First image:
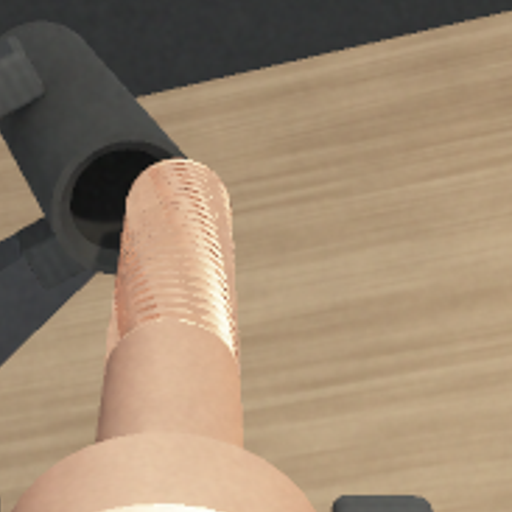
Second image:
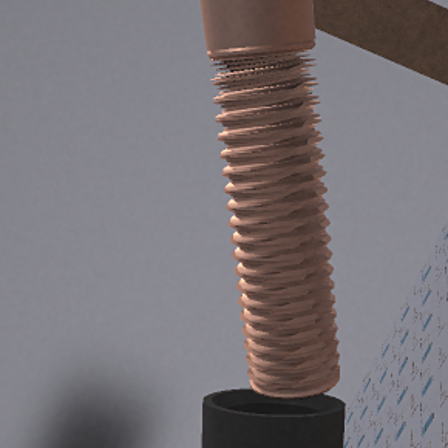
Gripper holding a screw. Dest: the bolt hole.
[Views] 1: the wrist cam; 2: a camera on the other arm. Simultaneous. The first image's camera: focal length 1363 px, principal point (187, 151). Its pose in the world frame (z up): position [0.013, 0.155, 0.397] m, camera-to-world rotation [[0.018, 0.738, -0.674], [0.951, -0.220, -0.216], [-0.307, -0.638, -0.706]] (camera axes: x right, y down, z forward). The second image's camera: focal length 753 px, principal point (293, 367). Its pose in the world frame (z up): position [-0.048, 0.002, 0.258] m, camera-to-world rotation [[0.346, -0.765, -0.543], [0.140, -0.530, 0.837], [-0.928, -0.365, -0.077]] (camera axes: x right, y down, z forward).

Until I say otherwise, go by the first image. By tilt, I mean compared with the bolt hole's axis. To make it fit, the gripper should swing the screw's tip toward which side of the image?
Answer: Left
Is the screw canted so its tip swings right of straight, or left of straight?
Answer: Right
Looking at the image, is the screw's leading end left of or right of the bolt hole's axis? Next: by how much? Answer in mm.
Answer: right, 7 mm
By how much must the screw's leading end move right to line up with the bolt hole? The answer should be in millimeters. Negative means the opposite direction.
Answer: -7
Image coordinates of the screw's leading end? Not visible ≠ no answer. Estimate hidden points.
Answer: (178, 205)
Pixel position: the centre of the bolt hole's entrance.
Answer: (126, 204)
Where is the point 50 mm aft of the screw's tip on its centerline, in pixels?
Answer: (172, 368)
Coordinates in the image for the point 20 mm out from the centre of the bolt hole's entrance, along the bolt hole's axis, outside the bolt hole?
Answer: (163, 258)
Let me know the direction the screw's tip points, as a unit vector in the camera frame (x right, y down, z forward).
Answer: [0.01, -0.34, 0.94]
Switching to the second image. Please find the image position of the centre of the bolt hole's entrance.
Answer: (274, 401)
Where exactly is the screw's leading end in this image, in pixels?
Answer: (295, 381)
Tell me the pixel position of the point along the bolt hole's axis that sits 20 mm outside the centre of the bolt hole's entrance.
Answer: (279, 277)
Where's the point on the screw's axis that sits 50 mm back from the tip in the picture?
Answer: (263, 66)
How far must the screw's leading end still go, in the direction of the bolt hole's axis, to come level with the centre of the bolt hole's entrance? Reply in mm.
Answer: 2 mm
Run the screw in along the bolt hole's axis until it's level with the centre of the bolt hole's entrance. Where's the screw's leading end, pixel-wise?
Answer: (294, 394)
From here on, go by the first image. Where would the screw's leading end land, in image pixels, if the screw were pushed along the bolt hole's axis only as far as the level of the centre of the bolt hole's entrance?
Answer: (174, 199)
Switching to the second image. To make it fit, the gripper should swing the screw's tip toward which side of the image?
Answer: Left
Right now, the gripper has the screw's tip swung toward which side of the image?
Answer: Right
